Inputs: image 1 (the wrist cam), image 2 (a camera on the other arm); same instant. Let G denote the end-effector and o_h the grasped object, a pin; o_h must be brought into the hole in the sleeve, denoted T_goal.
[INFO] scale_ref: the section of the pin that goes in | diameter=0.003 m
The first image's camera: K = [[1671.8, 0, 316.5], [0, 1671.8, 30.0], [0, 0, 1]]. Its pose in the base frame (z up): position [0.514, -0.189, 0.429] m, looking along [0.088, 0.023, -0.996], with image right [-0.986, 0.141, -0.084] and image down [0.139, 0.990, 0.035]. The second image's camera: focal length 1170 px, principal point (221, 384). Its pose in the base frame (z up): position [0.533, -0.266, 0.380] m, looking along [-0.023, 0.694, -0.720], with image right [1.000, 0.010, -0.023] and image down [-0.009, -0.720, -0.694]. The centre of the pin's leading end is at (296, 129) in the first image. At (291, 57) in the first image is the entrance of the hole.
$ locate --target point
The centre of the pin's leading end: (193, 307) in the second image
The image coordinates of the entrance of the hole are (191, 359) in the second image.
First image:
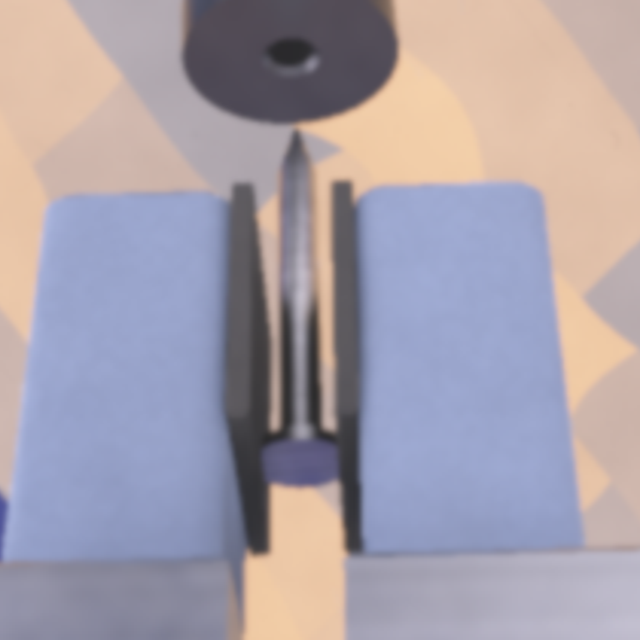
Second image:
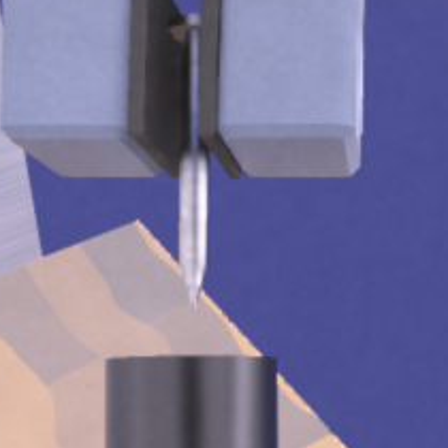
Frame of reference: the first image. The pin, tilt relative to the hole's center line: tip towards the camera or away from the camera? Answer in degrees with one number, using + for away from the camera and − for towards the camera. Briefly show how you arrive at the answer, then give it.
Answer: If it were straight, the pin would be seen about 52° from end-on
It's seen about 50° from end-on
Its back end leans 52 - 50 = 2° towards the camera, so its tip points away from the camera
Final answer: 2
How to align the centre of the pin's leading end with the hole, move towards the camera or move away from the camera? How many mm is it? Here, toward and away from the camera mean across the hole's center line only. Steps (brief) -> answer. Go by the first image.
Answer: The first image: tip at (296, 129), hole at (291, 57)
The second image: tip at (193, 307), hole at (191, 359)
Let g be the gap along the axis, d the offset away from the first image's camera, and s the offset to the right in the first image
s ≈ 0.2 mm
In the first image it looks 5.5 mm out along the axis: 0.76 g + 0.65 d = 5.5
In the second image it looks 5.2 mm out along the axis: 1.0 g - 0.04 d - 0.01 s = 5.2
Solving: g = 5.3 mm, d = 2.3 mm
Final answer: towards, 2.3 mm
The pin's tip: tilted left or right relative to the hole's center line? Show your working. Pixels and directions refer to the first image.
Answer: Tip at (296, 129)
20 mm back along its center line: (300, 353)
If it were straight, that would be at (307, 358)
The difference has a component of 7.7 px left
At about 14.53 px/mm, that's 7.7 / 14.53 = 0.5 mm
Its back end leans asin(0.5 / 20) = 1° that way, so its tip points right
Final answer: right
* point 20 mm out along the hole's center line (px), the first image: (301, 274)
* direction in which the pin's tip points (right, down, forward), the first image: [-0.02, -0.73, 0.68]
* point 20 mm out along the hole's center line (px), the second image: (189, 156)
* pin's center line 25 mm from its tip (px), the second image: (196, 57)
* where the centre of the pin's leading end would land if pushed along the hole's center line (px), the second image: (193, 359)
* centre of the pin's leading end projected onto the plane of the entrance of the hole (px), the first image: (294, 76)
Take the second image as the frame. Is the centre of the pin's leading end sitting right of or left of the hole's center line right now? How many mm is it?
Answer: right, 0.3 mm
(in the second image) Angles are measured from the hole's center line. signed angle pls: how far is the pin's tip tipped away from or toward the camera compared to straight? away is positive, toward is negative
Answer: +2°
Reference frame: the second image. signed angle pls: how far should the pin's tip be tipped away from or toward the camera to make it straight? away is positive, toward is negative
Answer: -2°
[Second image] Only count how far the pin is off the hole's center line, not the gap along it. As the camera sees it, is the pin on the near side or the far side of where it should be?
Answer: the far side
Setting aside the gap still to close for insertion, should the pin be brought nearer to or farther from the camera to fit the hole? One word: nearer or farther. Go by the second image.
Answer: nearer
